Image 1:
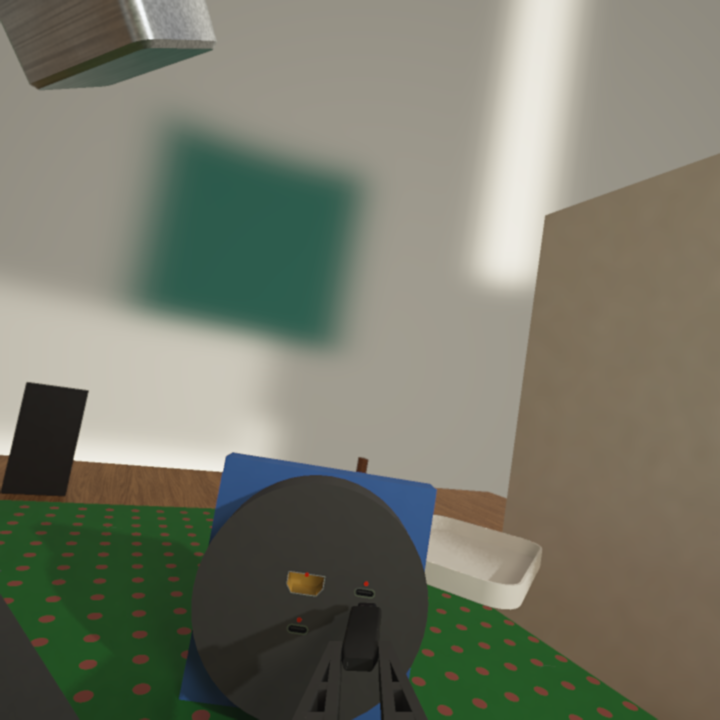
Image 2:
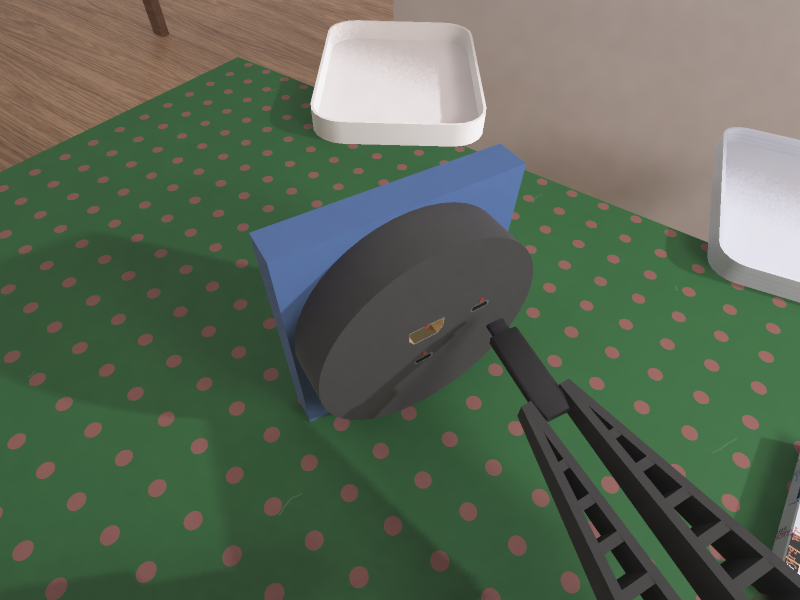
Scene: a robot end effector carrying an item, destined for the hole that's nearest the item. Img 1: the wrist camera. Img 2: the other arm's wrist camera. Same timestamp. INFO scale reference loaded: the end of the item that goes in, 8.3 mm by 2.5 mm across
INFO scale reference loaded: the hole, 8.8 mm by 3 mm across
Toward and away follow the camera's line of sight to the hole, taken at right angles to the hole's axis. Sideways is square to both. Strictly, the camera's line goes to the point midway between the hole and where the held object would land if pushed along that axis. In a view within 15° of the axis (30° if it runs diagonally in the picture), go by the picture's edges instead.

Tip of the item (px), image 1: (367, 605)
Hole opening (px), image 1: (364, 592)
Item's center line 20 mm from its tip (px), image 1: (363, 626)
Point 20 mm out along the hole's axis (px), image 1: (367, 613)
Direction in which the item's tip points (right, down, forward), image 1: [0.08, 0.11, 0.99]
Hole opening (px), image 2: (479, 305)
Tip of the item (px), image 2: (494, 322)
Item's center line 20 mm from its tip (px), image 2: (519, 358)
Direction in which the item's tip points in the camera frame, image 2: [-0.39, -0.71, 0.58]
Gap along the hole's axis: 10 mm
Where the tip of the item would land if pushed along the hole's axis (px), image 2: (480, 306)
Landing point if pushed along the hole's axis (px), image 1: (365, 595)
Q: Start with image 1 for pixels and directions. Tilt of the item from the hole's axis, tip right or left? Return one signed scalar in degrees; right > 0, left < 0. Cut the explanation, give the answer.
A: 8
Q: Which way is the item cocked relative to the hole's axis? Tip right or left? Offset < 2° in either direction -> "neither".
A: Right
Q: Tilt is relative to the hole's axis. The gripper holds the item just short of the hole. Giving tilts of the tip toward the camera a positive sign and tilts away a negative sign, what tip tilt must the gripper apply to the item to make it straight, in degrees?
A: +3°
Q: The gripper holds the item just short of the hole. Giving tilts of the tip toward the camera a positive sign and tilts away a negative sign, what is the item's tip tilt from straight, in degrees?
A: -3°
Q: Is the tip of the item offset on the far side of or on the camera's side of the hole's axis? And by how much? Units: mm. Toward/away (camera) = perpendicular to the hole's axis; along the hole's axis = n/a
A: 1 mm to the far side
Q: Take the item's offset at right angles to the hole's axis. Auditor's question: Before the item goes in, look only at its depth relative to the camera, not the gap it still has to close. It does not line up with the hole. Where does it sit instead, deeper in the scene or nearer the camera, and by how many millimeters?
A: Deeper in the scene, 1 mm
